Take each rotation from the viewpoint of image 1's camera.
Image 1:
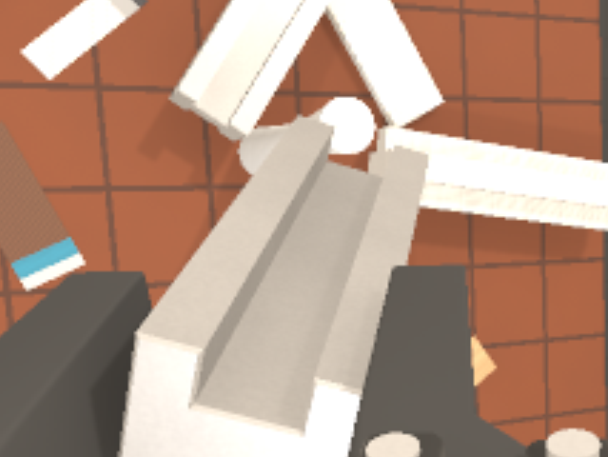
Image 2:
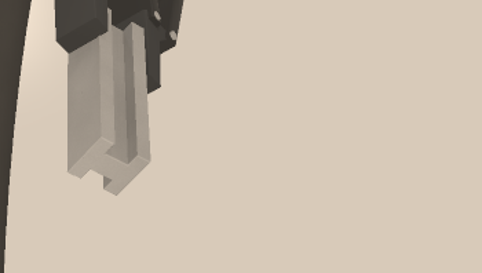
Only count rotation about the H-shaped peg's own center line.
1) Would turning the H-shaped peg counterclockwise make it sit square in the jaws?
Yes
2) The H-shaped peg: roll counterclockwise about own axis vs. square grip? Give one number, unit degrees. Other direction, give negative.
-19
